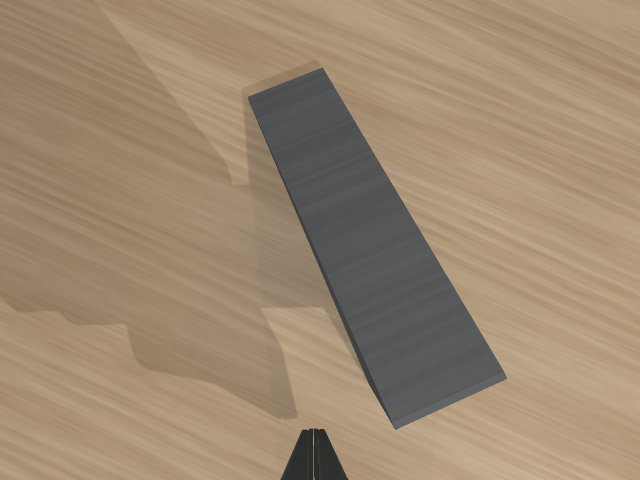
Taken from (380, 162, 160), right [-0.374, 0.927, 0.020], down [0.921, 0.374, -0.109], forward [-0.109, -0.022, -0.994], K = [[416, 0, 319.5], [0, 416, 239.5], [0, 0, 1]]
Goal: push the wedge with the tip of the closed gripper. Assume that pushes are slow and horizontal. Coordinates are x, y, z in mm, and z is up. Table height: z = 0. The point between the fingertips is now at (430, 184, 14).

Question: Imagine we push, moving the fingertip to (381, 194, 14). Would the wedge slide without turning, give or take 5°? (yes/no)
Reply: no
